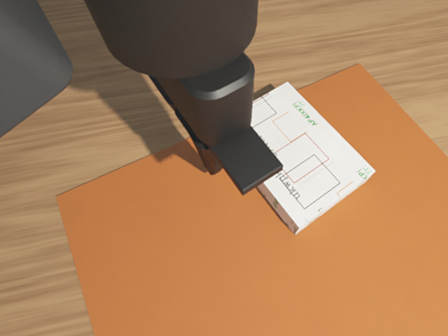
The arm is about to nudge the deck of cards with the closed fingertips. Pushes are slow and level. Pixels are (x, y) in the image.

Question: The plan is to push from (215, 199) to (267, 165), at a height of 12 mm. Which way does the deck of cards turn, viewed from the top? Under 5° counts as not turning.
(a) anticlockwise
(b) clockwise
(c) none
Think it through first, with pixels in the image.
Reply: In the image, it goes mostly right.
The center of mass is at (290, 152).
The push's line passes through the center of mass.
Pushing right, through the center of mass, slides it with almost no turn.
Answer: c
